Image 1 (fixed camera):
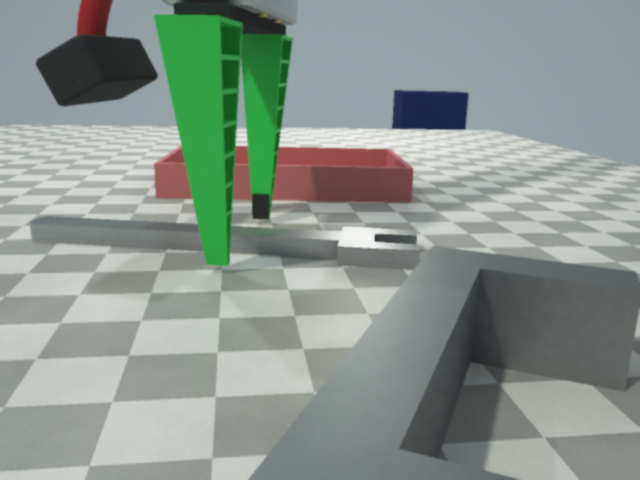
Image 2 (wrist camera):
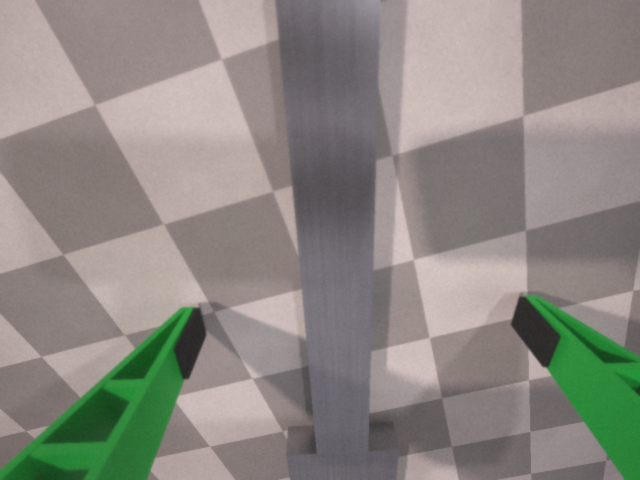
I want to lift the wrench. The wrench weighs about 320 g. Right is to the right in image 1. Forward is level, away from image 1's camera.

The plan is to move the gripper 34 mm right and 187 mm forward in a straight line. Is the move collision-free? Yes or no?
No
